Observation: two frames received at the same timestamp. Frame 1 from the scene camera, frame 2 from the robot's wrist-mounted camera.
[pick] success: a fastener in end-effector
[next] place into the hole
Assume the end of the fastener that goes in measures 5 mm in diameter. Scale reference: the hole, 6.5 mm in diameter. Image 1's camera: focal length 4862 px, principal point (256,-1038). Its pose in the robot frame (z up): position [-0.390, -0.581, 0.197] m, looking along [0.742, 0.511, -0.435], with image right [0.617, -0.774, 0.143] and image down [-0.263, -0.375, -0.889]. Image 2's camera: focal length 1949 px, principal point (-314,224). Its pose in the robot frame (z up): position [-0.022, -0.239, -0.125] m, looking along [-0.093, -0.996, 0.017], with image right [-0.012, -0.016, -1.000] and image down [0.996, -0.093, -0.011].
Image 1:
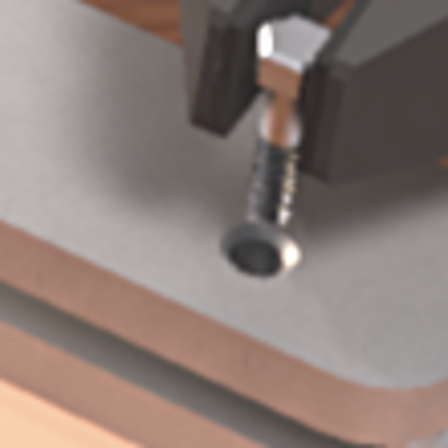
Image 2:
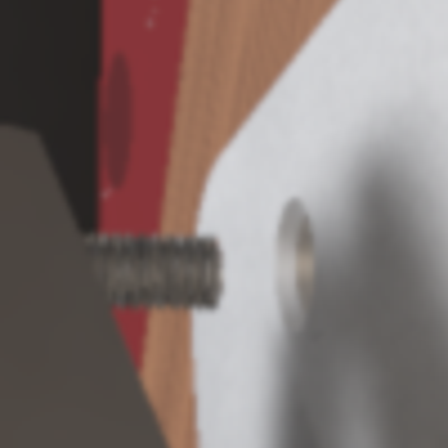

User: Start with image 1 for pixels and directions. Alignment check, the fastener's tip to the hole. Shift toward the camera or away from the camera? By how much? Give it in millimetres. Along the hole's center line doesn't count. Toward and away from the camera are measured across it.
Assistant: toward, 0.6 mm
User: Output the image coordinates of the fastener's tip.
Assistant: (266,212)
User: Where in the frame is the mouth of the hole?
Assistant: (258,251)
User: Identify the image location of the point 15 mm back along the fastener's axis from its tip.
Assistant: (287,105)
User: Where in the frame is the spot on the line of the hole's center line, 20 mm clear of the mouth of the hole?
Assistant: (284,107)
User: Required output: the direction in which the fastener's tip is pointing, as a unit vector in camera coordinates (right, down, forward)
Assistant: [-0.14, 0.89, 0.44]
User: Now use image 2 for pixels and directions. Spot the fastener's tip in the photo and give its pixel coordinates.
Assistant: (215,273)
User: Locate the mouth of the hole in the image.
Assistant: (293,264)
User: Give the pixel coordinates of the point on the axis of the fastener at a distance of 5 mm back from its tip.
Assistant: (135,272)
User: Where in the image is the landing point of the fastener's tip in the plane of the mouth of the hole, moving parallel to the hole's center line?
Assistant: (294,273)
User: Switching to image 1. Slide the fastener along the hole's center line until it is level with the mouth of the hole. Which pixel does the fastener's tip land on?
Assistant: (260,247)
